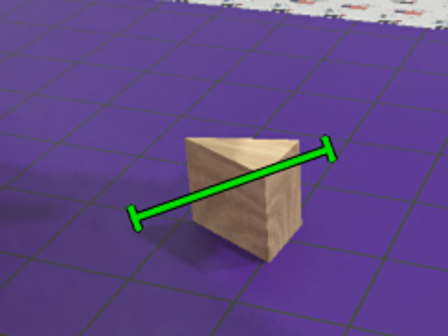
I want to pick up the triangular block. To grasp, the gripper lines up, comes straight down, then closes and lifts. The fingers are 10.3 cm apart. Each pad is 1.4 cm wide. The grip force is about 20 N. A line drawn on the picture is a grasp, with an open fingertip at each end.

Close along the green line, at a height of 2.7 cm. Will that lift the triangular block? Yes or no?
Yes
